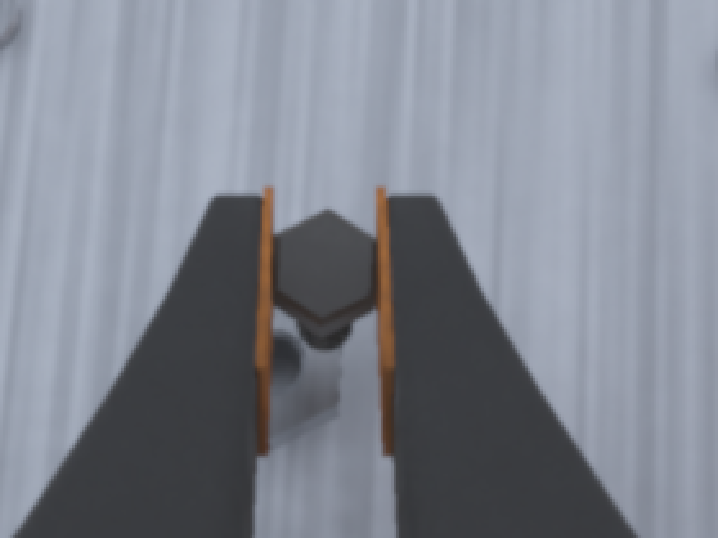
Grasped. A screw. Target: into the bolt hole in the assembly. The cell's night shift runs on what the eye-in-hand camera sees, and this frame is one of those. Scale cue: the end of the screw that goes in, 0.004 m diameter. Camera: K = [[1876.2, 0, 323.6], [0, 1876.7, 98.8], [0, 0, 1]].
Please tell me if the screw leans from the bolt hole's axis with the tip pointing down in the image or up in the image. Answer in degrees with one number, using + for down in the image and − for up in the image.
0

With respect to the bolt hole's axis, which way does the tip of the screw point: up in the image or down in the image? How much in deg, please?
0°

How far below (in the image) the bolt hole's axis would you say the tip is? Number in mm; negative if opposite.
-0.1

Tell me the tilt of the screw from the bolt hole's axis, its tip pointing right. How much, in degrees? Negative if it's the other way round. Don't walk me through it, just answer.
0
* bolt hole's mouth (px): [274, 362]
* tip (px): [324, 324]
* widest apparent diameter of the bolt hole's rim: 55 px
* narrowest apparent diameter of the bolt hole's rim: 54 px
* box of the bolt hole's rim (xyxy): [246, 335, 301, 390]
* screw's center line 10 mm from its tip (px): [324, 295]
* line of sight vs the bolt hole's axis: 9°
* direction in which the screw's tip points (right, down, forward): [0.00, 0.30, 0.95]

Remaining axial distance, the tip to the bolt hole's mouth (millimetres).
Can't tell exactly when looking along the axis: probably 2 to 18 mm. A side view would settle it.
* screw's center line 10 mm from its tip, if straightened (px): [324, 295]
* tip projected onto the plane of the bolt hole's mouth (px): [324, 361]
